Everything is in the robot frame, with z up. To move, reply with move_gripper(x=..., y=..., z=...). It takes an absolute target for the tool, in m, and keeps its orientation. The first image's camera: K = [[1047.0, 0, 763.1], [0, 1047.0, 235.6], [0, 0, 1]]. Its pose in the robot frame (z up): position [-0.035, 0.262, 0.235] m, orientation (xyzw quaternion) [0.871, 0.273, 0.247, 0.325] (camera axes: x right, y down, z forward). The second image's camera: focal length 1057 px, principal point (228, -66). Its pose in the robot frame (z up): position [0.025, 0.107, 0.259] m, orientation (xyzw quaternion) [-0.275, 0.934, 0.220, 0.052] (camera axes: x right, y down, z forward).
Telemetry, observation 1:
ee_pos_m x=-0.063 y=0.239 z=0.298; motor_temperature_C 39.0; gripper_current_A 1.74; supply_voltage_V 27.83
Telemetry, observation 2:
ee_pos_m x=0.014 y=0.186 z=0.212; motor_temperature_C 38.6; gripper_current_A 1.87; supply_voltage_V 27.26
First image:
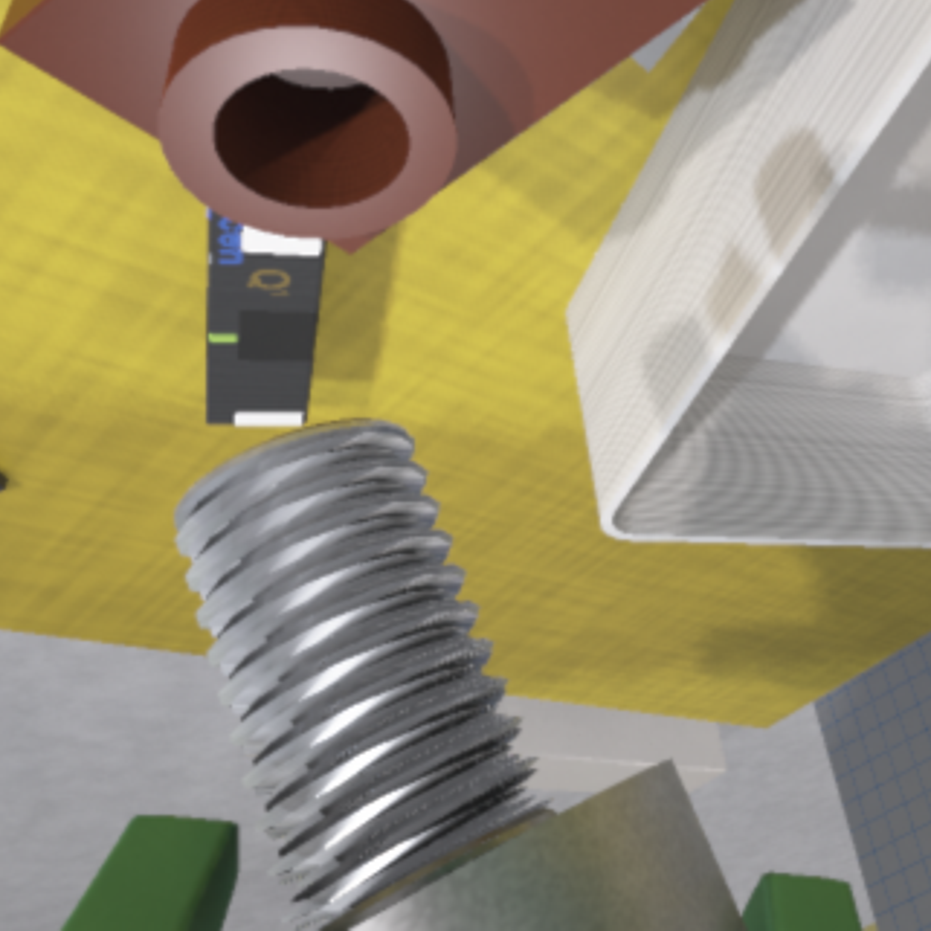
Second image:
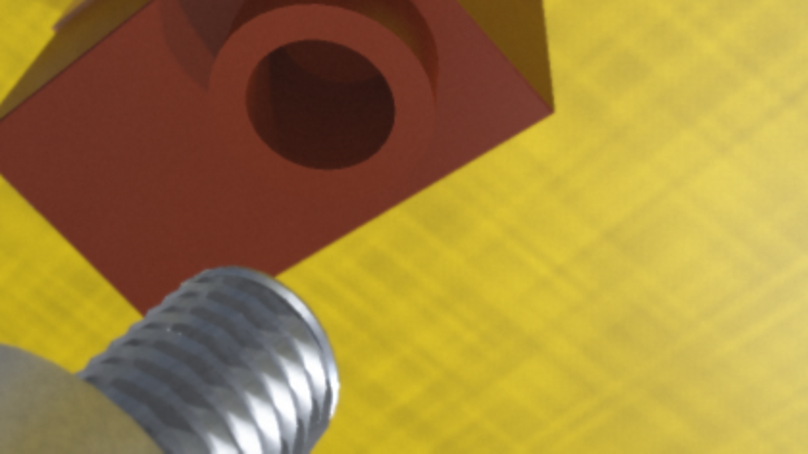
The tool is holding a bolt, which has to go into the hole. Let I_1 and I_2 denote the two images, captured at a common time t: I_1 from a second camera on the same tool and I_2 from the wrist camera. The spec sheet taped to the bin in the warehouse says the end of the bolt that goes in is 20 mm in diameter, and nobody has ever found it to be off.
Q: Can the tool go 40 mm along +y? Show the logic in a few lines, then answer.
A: Now at x=0.014 y=0.186 z=0.212
Move by x=0.000 y=0.040 z=0.000
x: 0.014 + 0.000 = 0.014
y: 0.186 + 0.040 = 0.226
z: 0.212 + 0.000 = 0.212
So: move_gripper(x=0.014, y=0.226, z=0.212)
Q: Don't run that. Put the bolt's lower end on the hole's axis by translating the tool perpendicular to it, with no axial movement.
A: move_gripper(x=0.014, y=0.185, z=0.212)
